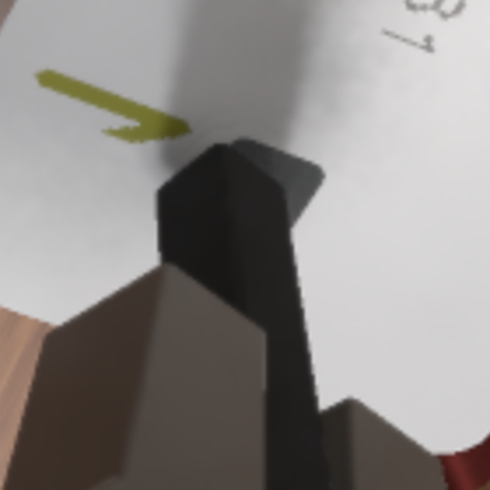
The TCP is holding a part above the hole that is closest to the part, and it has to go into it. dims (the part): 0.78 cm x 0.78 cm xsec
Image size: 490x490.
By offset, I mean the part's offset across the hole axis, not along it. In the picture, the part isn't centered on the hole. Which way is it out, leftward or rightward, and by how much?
Leftward, 3.0 mm
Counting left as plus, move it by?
-3.0 mm
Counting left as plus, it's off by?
3.0 mm
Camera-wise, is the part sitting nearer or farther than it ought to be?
nearer
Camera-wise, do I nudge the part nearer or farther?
farther
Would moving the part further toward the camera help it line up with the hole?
No
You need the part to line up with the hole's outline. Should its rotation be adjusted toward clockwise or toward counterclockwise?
It should be adjusted toward counterclockwise.
